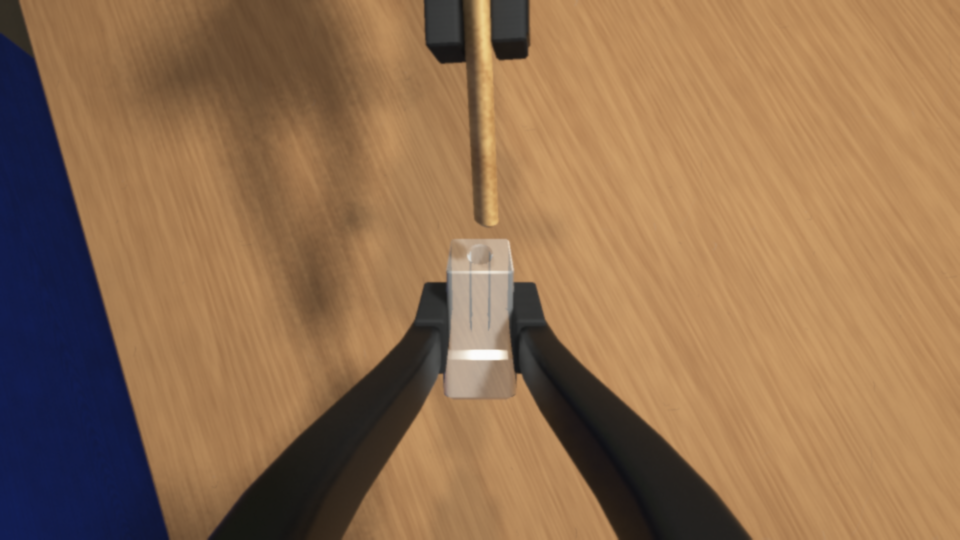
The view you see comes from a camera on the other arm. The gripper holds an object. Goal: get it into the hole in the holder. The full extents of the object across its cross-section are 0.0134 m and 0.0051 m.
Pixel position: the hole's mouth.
[479, 253]
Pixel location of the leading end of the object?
[486, 221]
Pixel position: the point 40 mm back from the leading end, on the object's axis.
[477, 27]
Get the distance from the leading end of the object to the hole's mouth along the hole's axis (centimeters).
1.15 cm
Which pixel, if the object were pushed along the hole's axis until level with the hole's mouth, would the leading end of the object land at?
[485, 269]
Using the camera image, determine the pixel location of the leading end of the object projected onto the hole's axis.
[479, 209]
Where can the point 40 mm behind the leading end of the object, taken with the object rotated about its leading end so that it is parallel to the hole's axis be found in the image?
[486, 25]
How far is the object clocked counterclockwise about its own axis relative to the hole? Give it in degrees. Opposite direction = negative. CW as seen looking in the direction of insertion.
+8
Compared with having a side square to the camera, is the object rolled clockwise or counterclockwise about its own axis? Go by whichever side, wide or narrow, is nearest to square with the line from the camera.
counterclockwise
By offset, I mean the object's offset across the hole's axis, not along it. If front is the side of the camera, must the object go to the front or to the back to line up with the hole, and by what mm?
To the back, 10.5 mm.
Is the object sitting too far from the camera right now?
No
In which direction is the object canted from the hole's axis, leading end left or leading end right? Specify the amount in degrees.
right, 3 degrees
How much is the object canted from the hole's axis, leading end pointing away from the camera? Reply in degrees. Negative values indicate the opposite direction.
-4
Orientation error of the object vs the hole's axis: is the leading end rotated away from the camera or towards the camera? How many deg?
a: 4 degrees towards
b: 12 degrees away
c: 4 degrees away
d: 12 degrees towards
a
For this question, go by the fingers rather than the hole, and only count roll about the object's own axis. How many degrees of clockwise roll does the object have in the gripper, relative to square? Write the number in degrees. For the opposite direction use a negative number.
-15
